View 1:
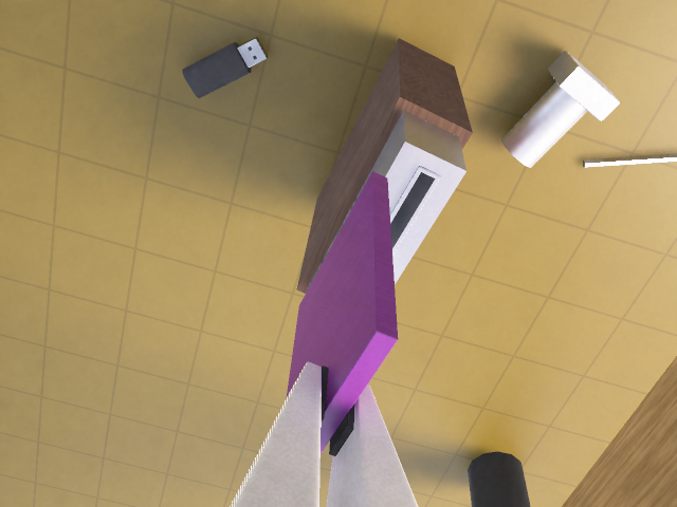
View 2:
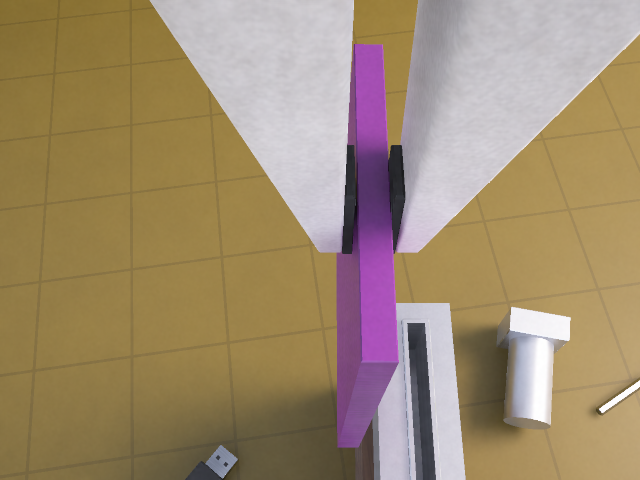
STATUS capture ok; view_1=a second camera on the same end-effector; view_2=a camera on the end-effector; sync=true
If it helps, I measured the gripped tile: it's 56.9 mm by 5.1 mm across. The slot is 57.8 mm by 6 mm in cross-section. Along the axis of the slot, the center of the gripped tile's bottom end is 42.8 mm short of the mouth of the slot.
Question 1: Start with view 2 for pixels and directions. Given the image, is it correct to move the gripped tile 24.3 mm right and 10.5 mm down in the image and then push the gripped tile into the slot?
Not yet. Tilt the gripped tile's back end 3° left, pivoting on its leading end. Then make that move, and slide it straight in.
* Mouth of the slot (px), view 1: x=392, y=234
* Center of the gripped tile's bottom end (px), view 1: x=340, y=245
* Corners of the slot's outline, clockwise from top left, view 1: x=421, y=172, x=435, y=178, x=367, y=290, x=354, y=285
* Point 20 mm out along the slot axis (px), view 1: x=392, y=261
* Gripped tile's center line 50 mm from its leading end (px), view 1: x=334, y=346
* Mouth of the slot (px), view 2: x=421, y=409
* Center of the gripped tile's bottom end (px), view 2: x=346, y=335
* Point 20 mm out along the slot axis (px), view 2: x=429, y=394
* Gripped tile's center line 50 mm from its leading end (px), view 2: x=360, y=254
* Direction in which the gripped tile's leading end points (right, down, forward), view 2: [-0.03, 0.45, 0.89]
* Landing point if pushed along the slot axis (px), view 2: x=345, y=376
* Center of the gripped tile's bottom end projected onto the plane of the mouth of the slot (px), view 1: x=348, y=188
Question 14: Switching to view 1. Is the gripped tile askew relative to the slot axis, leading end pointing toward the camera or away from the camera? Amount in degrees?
Toward, 1°
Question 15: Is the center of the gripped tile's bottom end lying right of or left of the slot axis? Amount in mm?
Left, 18.3 mm
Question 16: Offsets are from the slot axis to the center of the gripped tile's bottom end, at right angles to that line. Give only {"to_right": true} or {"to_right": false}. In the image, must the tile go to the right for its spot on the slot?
{"to_right": true}
